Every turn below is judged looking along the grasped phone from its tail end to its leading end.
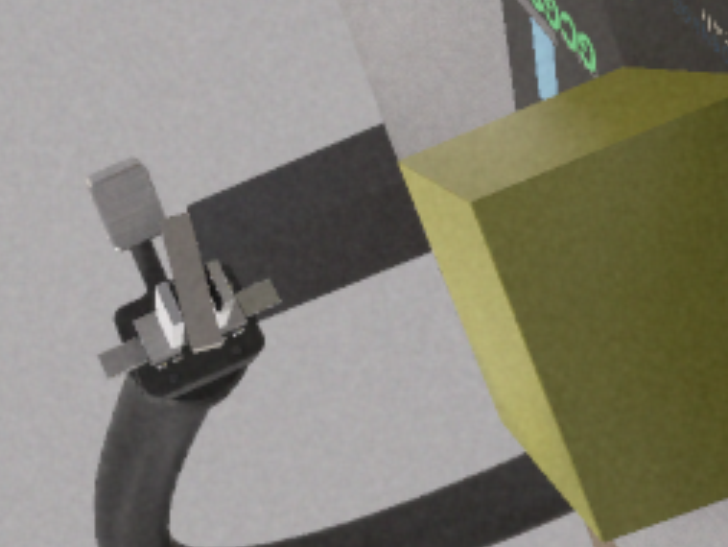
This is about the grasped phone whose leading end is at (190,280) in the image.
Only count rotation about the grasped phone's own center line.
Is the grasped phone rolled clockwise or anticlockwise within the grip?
anticlockwise
